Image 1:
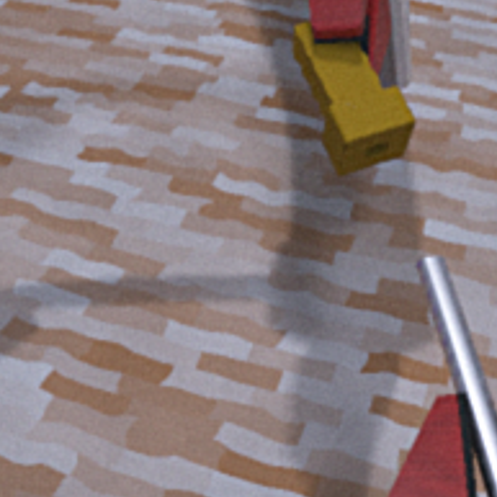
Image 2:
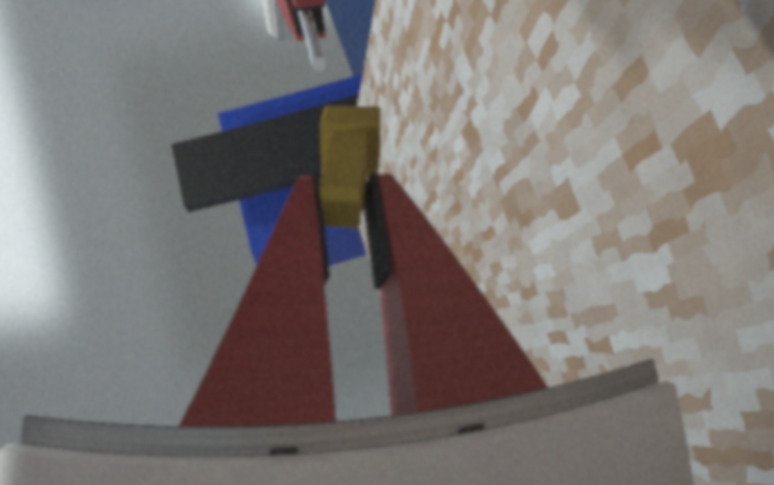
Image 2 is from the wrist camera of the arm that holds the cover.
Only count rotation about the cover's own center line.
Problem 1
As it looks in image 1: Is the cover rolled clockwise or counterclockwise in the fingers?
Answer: clockwise
